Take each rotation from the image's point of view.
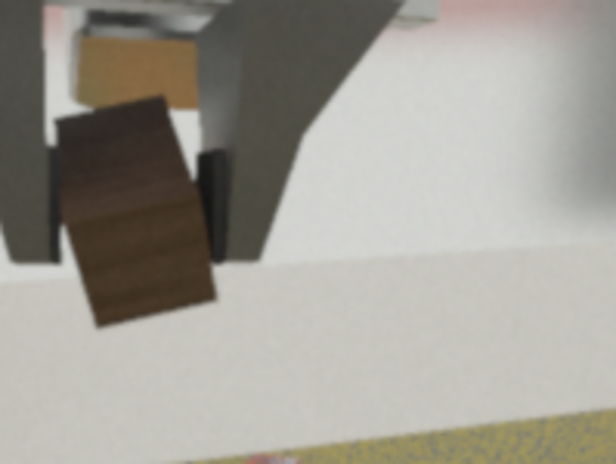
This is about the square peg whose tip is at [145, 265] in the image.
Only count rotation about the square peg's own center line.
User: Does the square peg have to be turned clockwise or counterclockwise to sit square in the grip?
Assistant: clockwise
